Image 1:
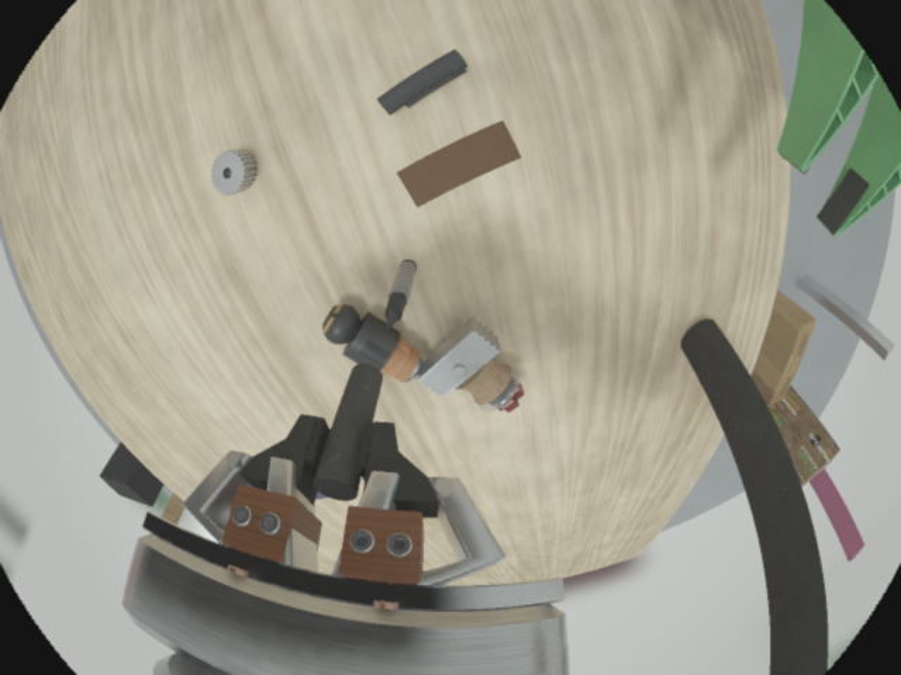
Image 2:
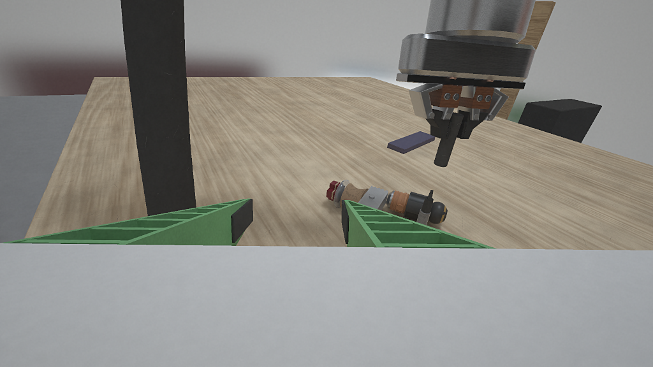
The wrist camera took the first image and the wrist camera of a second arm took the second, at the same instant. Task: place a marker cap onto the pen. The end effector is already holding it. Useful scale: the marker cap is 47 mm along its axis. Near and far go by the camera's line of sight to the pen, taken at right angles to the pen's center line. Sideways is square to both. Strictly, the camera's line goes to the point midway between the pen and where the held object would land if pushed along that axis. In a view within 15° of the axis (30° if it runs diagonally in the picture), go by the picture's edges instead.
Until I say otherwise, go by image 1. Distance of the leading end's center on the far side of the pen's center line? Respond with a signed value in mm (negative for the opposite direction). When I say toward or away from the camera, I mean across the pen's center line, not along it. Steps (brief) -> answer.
Image 1: leading end at (367, 375), pen at (390, 325)
Image 2: leading end at (440, 164), pen at (432, 190)
Let g be the gap along the axis, d the offset away from image 1's camera, and s the offset to the right in image 1
s ≈ -2.8 mm
In image 1 it looks 20.1 mm out along the axis: 0.54 g + 0.84 d + 0.02 s = 20.1
In image 2 it looks 25.5 mm out along the axis: 0.89 g + 0.42 d - 0.15 s = 25.5
Solving: g = 24.2 mm, d = 8.4 mm
Answer: 8.4
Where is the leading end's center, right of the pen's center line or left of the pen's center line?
Left
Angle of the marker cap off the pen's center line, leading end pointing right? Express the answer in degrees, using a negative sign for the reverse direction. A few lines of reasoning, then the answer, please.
Leading end at (367, 375)
30 mm back along its center line: (348, 440)
If it were straight, that would be at (348, 440)
The difference has a component of 0.0 px right
At about 3.35 px/mm, that's 0.0 / 3.35 = 0.0 mm
Its tail end leans asin(0.0 / 30) = 0° that way
Answer: 0
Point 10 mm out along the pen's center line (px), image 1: (386, 338)
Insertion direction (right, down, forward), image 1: [-0.01, -0.55, 0.84]
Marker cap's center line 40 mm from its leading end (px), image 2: (453, 122)
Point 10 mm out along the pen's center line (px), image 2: (435, 181)
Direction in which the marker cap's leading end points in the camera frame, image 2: [-0.09, 0.86, 0.49]
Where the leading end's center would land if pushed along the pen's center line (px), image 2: (433, 186)
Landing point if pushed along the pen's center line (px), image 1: (378, 339)
